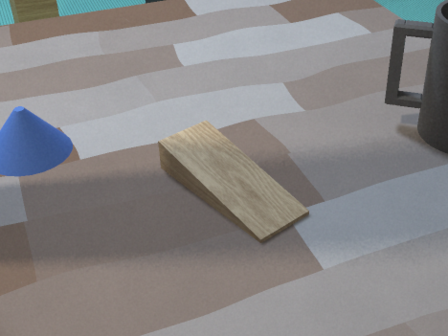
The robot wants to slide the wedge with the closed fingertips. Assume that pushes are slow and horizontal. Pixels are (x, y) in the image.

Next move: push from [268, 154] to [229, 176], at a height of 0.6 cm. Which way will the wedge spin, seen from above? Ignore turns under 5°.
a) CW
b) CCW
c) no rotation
a
